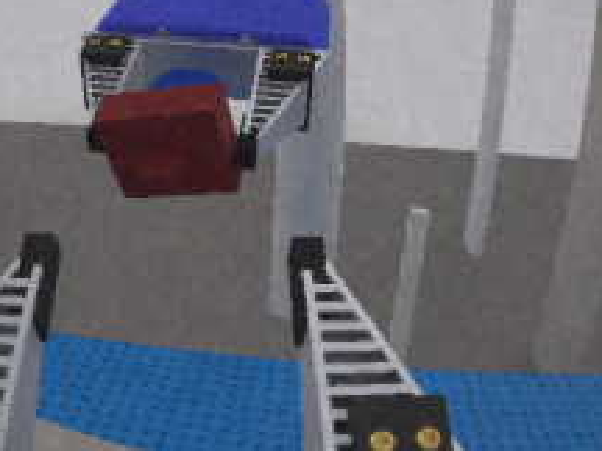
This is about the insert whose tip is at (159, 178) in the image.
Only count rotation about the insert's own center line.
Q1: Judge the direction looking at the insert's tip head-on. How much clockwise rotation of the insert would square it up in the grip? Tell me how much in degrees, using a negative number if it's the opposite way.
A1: +14
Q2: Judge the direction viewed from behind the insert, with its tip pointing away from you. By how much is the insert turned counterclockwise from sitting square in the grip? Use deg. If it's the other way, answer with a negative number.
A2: -14
